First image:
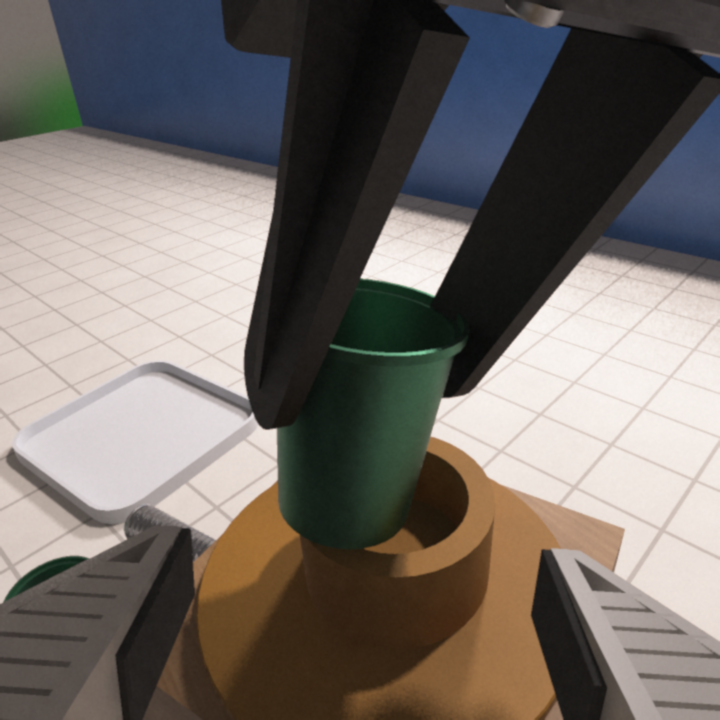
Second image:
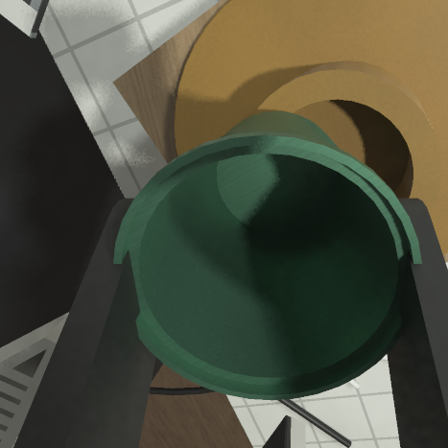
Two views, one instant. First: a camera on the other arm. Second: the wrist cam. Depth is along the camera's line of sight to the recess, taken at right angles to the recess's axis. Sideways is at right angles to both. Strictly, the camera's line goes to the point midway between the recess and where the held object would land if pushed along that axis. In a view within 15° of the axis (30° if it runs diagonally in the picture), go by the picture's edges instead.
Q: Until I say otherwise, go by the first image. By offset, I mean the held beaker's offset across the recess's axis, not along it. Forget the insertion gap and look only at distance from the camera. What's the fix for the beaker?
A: Move it away from the camera.
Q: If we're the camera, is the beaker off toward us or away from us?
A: toward us
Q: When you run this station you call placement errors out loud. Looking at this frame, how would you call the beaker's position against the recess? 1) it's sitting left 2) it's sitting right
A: 1
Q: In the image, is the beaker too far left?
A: Yes
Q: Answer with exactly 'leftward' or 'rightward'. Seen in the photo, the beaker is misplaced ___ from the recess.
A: leftward
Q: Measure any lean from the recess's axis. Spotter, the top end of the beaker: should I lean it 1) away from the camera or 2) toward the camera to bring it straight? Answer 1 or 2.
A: 2
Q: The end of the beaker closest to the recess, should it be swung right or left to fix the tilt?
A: It should be swung right.
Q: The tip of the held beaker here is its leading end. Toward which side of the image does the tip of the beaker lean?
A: Left
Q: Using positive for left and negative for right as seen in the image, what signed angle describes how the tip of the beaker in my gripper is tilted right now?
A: 10°
